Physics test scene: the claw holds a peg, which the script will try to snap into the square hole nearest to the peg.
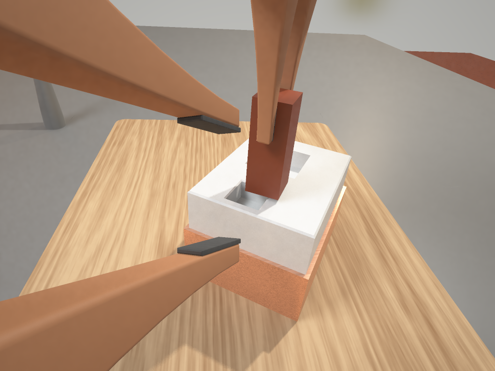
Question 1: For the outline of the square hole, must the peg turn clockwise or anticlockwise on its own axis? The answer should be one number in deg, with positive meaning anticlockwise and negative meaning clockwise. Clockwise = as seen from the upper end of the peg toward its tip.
-4
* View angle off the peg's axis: 55 degrees
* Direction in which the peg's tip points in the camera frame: [-0.07, 0.82, 0.57]
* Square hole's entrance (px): (249, 194)
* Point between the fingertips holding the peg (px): (272, 131)
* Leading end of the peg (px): (267, 186)
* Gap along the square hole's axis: 2 mm
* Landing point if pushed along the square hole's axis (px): (266, 189)

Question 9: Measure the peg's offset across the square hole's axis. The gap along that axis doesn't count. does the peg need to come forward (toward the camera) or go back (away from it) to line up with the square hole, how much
forward, 7 mm

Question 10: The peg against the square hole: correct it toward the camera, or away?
toward the camera
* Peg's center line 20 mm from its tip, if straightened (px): (270, 160)

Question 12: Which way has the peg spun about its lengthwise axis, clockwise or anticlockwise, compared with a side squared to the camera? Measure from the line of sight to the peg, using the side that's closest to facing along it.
Clockwise
